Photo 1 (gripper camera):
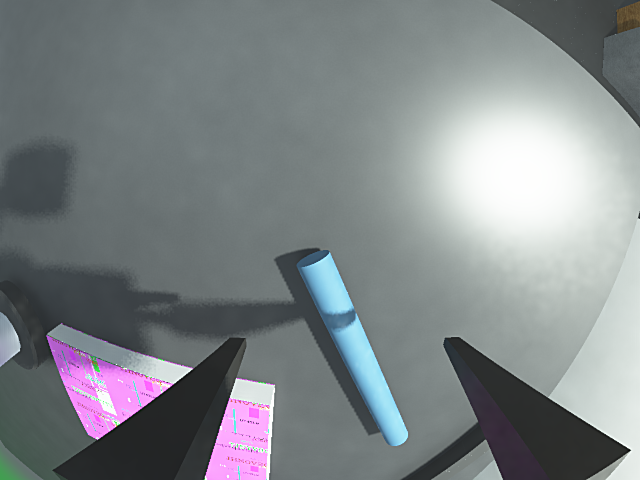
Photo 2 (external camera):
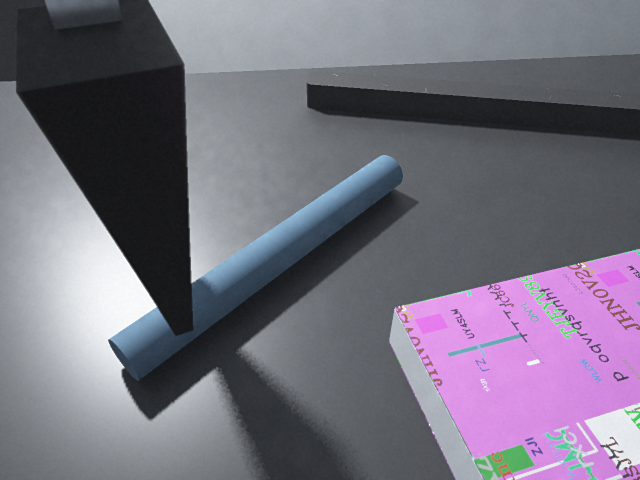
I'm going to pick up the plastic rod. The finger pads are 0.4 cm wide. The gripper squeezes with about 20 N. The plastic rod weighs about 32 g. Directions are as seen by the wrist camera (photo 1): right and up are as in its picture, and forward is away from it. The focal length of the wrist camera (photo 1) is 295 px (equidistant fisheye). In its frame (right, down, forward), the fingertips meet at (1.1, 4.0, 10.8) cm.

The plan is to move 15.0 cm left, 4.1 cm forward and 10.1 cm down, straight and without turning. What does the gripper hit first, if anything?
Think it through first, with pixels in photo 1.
Path of the gripper's tip: (347, 345) to (127, 435)
Height above the table: 4.9 cm to 3.8 cm
Nothing is in the way.
Answer: Nothing
